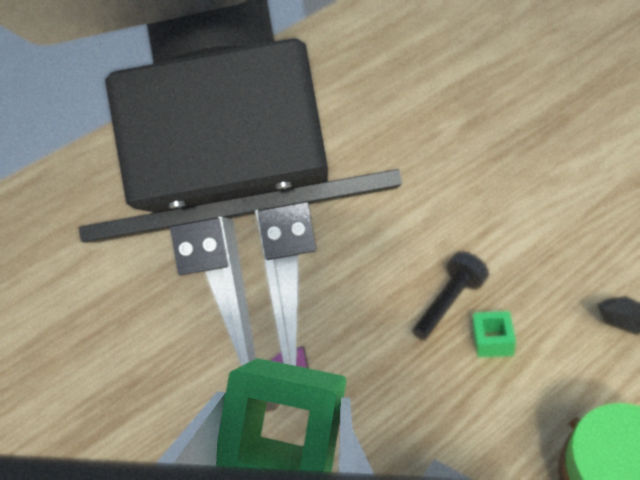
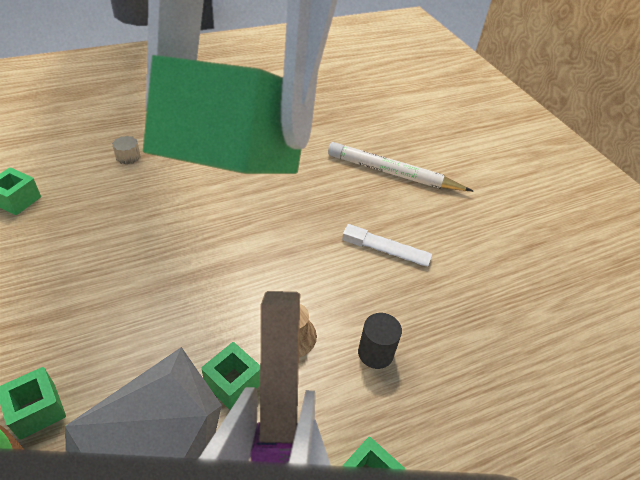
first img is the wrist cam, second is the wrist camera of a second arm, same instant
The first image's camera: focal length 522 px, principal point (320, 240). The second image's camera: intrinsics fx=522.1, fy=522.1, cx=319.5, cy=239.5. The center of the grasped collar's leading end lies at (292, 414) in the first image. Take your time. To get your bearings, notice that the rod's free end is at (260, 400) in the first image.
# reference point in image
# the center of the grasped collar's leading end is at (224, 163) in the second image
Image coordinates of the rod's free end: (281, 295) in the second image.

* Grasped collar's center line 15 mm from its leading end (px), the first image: (276, 431)
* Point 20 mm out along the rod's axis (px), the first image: (248, 414)
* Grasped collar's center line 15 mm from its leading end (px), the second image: (234, 89)
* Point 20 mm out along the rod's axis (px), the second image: (282, 202)
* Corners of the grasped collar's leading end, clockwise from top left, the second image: (139, 152), (209, 155), (299, 173), (244, 174)
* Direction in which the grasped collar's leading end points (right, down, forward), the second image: [-0.16, 0.97, 0.19]
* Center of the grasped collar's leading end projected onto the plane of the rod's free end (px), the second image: (225, 292)
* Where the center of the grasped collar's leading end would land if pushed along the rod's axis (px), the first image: (301, 395)
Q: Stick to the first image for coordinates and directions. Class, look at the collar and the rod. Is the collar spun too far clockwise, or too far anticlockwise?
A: clockwise
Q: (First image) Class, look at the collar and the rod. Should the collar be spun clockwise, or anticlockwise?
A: anticlockwise
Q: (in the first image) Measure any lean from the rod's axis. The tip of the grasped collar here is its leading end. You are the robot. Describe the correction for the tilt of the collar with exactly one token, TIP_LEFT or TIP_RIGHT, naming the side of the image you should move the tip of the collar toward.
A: TIP_LEFT
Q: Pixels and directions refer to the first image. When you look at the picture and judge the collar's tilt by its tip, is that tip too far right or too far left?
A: The tip is too far right.
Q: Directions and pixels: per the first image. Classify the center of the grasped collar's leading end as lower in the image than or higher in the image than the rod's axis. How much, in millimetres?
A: Higher, 1.5 mm
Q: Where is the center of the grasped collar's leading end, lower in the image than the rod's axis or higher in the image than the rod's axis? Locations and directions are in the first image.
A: Higher
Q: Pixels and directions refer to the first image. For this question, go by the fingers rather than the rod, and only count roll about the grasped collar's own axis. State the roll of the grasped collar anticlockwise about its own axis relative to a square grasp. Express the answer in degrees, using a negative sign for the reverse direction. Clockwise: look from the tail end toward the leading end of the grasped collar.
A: -8
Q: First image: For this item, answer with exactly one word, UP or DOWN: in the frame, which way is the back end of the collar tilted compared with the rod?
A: DOWN
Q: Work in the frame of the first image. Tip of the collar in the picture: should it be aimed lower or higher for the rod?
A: lower
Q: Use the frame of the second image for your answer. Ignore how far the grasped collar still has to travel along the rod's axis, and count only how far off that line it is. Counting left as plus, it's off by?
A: 11.9 mm
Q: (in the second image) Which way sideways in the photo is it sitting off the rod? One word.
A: left
